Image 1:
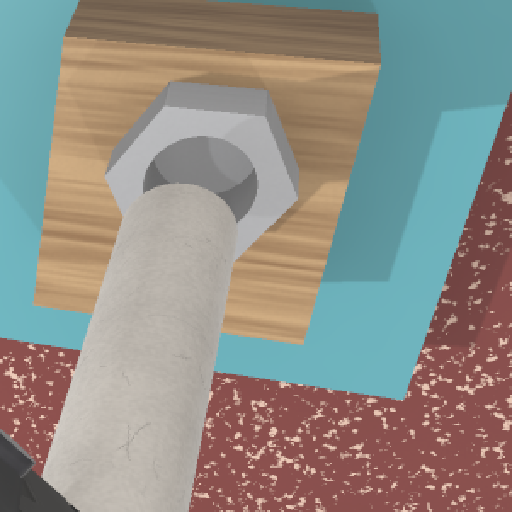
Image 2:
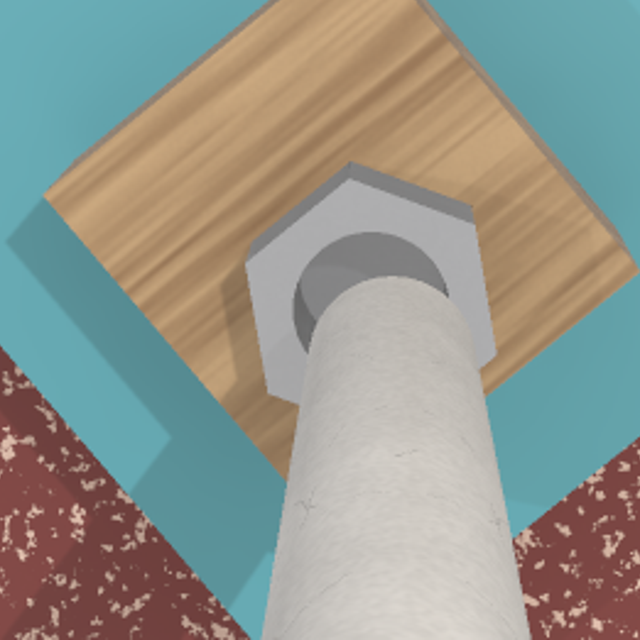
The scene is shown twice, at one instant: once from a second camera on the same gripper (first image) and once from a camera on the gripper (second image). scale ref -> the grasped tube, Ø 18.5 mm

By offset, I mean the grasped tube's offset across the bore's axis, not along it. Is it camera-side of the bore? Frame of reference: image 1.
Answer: Yes.

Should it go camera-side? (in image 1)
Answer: No.

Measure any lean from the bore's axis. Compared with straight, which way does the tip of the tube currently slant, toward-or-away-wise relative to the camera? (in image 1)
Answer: Toward the camera

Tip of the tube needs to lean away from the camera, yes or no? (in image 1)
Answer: Yes

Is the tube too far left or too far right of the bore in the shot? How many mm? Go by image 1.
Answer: Left, 2.0 mm

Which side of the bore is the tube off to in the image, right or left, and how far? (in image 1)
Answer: Left, 2.0 mm
